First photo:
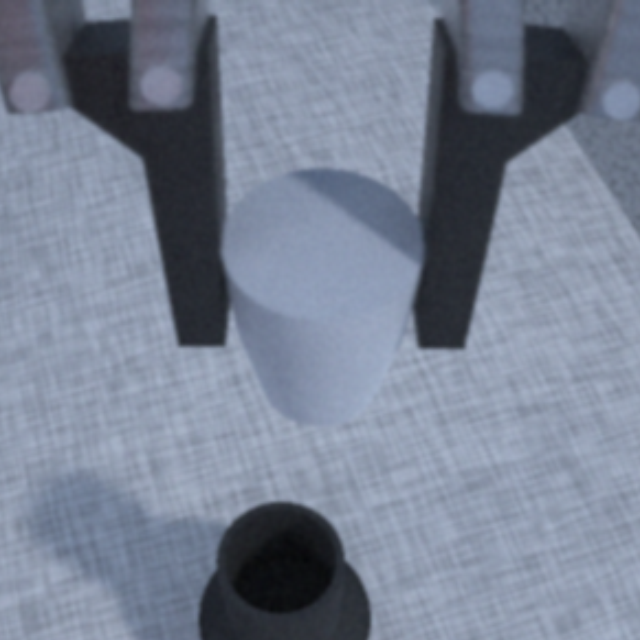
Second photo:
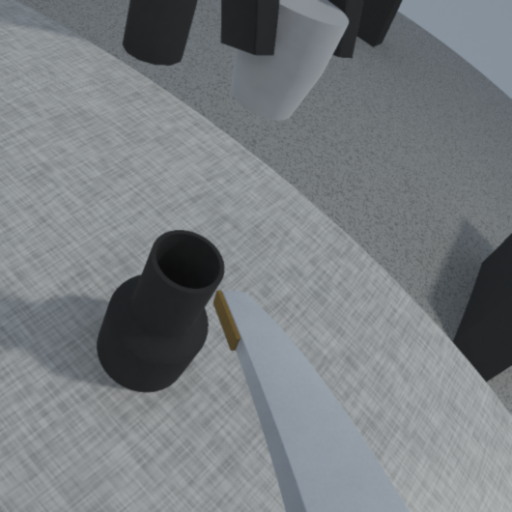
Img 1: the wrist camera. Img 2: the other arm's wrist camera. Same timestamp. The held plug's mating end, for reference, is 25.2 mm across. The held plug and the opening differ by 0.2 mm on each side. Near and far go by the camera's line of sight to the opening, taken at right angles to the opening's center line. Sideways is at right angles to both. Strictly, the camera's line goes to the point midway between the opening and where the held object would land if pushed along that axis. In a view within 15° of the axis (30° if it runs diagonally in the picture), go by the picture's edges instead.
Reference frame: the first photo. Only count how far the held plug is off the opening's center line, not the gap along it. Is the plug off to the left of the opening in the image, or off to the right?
It's off to the right.
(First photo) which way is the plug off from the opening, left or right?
right
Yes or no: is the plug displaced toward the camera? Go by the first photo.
No
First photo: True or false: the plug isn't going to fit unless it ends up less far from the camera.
True
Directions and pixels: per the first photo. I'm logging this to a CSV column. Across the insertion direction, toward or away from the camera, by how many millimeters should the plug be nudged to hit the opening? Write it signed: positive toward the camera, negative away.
6.4
